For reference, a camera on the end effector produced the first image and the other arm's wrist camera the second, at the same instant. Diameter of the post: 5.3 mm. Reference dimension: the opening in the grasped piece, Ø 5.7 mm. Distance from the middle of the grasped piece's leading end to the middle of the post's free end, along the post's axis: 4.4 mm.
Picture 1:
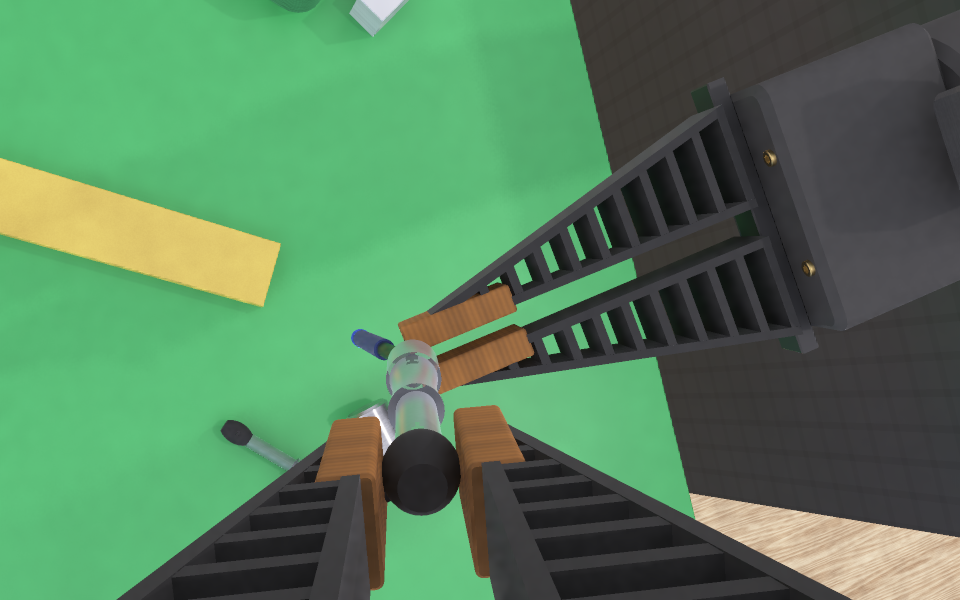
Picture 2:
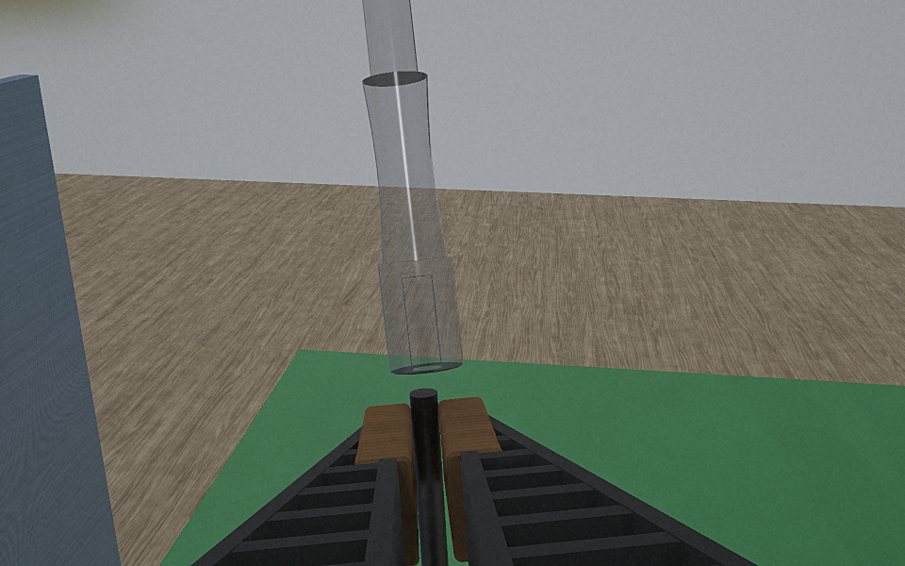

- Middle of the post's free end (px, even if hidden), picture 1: (415, 364)
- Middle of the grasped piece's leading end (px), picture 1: (412, 364)
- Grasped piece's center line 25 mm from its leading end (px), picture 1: (414, 383)
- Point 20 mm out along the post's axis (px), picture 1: (427, 370)
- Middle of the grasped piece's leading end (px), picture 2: (426, 368)
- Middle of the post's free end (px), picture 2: (423, 392)
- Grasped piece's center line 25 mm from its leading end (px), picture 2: (412, 235)
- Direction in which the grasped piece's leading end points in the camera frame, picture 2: [0.11, 0.99, 0.03]
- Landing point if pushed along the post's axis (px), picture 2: (428, 390)
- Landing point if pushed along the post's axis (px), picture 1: (409, 363)
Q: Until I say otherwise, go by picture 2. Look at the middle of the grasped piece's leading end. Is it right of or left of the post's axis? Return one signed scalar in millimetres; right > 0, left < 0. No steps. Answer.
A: +1
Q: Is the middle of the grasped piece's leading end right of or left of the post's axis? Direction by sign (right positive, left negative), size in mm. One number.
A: +1
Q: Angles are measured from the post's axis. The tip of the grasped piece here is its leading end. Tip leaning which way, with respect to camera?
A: Toward the camera.
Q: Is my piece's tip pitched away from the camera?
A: No.
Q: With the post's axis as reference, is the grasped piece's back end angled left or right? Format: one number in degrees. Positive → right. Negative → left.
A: -2
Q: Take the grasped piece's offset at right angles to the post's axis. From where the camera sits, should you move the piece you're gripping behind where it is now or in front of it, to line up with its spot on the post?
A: In front
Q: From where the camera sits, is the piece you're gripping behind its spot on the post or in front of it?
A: Behind
